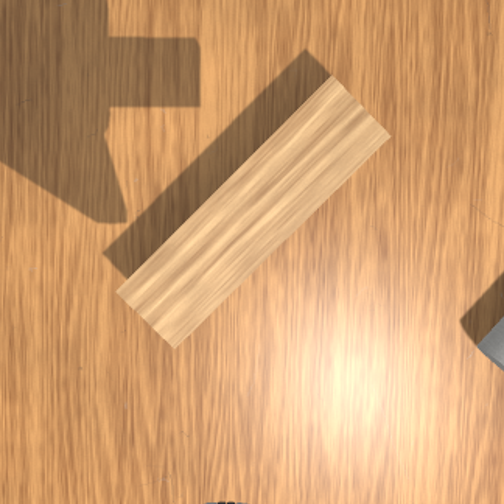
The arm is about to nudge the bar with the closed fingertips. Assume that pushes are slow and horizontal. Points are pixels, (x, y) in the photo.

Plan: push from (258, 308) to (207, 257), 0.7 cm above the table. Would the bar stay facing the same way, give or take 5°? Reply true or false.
false
